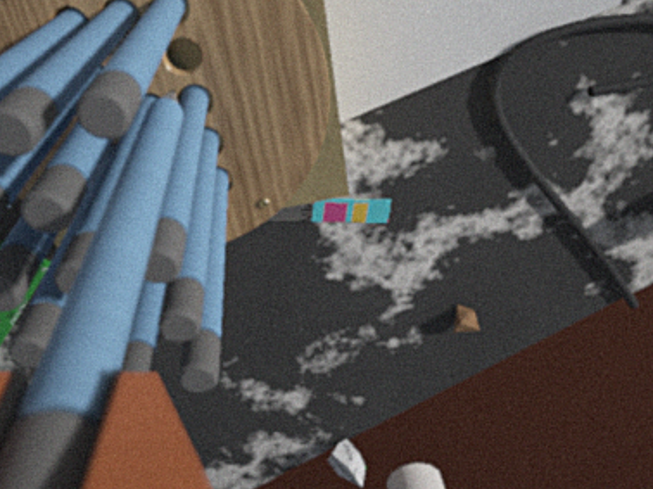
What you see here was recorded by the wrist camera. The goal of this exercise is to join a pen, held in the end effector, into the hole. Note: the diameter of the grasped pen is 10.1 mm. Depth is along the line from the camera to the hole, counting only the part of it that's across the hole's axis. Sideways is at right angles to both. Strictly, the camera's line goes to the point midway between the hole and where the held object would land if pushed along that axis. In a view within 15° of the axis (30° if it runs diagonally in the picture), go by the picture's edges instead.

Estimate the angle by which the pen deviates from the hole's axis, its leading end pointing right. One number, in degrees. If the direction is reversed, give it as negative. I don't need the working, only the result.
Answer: 0
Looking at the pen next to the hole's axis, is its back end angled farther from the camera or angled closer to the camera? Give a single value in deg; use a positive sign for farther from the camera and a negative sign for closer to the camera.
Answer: 0
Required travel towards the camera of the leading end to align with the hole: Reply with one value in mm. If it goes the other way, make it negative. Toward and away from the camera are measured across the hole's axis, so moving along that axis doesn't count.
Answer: +1.4
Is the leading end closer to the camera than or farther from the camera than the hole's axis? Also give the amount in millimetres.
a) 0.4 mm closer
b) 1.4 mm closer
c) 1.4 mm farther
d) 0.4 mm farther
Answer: c
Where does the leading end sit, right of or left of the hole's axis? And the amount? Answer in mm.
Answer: 0.8 mm right
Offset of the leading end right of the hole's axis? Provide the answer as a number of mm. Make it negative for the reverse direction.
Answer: +0.8
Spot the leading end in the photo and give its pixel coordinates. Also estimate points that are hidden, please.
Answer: [173, 90]
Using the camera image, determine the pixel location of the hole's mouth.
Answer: [182, 56]
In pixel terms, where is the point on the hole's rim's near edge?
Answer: [188, 39]
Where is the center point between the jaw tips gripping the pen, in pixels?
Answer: [72, 390]
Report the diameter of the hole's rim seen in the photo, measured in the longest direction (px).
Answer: 38
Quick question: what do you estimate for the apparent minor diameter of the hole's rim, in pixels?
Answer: 35
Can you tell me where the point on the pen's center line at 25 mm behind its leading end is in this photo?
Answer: [162, 121]
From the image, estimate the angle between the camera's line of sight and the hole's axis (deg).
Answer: 17
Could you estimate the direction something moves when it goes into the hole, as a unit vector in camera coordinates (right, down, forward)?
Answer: [-0.06, -0.47, 0.88]
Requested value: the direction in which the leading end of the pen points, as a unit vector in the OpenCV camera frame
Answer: [-0.06, -0.46, 0.88]
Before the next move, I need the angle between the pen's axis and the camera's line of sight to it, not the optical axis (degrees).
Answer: 21
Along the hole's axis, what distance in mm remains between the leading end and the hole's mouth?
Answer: 32.8 mm
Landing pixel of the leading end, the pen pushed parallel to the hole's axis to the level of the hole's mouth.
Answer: [183, 60]
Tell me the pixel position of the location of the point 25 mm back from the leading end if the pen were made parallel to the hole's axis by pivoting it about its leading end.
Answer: [162, 122]
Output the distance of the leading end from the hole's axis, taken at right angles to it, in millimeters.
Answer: 1.6
